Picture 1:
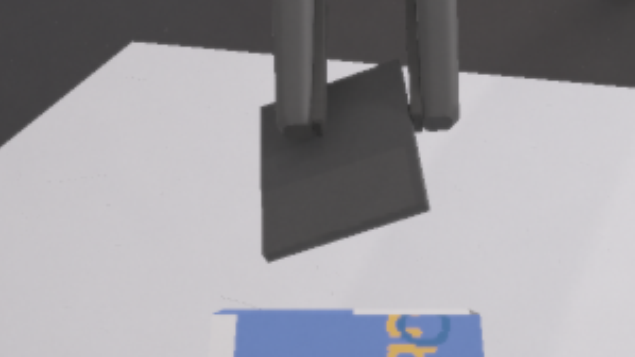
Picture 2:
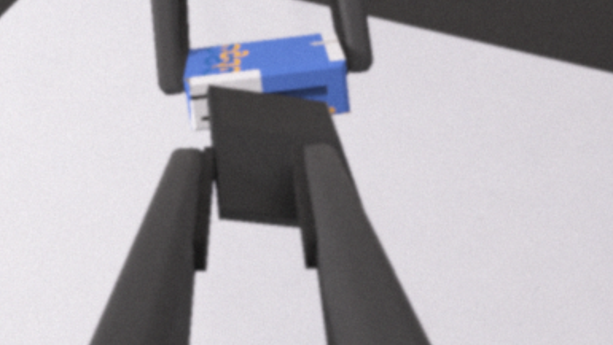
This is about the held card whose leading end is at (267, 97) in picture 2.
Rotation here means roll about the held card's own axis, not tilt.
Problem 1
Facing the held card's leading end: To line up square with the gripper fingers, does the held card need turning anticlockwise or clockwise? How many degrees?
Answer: Clockwise, 16°
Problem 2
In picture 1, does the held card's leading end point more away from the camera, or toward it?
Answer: Toward
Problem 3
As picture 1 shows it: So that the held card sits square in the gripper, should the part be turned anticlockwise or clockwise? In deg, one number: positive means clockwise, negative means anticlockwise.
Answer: 16
